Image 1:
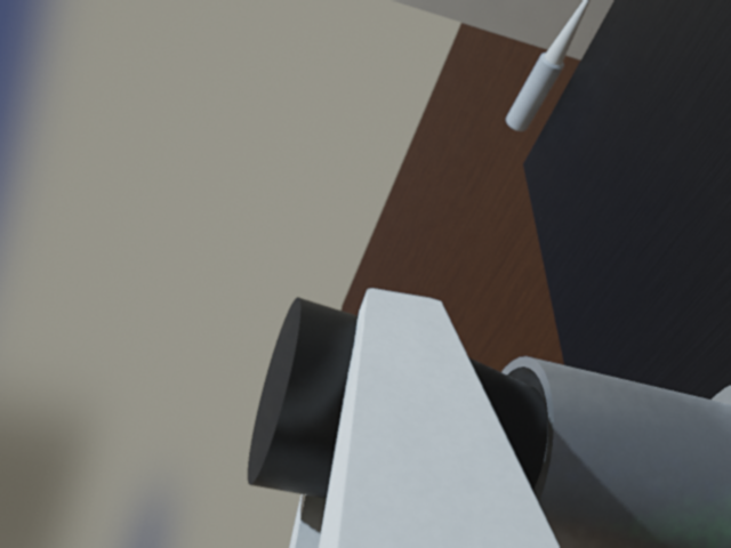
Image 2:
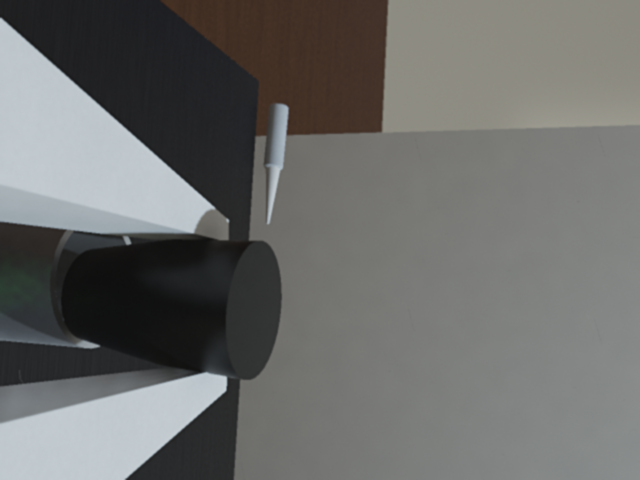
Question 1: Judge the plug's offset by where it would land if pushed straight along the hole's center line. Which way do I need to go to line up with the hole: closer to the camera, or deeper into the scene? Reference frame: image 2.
Deeper into the scene.

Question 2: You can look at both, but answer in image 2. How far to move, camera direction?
1.8 mm away from the camera.

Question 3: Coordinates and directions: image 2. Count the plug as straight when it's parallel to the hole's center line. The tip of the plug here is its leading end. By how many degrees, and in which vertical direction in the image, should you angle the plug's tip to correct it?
2° down

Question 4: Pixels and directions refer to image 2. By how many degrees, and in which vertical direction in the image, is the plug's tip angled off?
2° up

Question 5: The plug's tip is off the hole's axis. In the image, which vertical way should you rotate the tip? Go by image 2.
Down

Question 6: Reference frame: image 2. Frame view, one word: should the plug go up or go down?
up
